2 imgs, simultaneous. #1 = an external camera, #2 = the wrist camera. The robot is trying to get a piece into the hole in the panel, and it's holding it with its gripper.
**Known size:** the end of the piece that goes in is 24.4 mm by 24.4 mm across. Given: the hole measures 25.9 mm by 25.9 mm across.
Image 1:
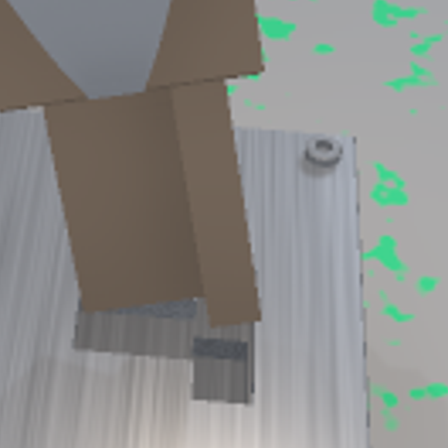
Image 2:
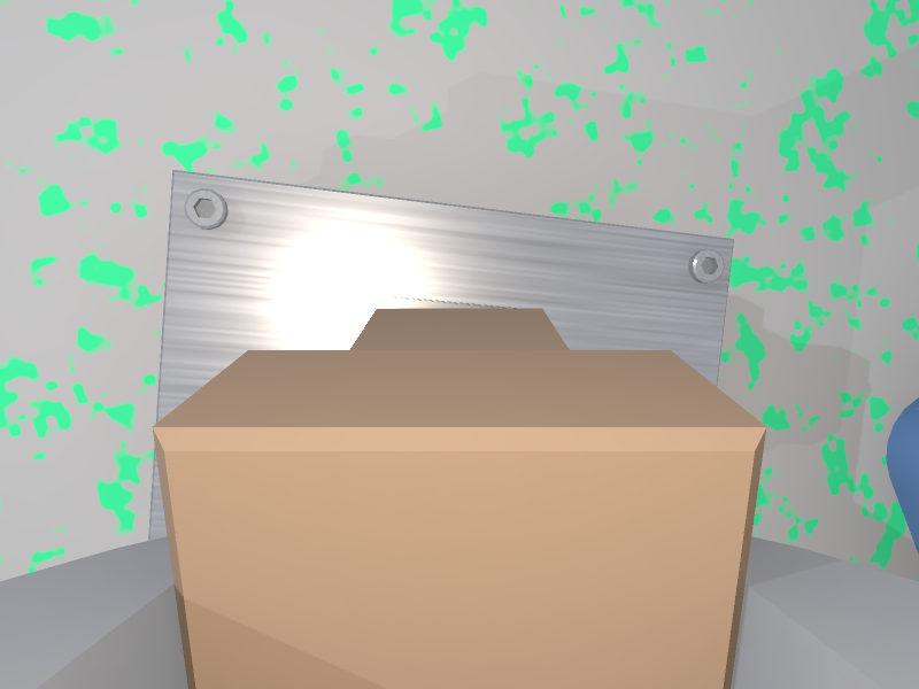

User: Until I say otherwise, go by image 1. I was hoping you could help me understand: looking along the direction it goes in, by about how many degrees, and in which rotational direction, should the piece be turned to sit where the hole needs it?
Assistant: 6° clockwise
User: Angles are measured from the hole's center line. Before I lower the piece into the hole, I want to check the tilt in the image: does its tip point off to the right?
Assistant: Yes
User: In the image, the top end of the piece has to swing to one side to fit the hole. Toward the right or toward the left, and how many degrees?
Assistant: Toward the right, 12°
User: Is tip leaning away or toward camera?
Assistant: toward
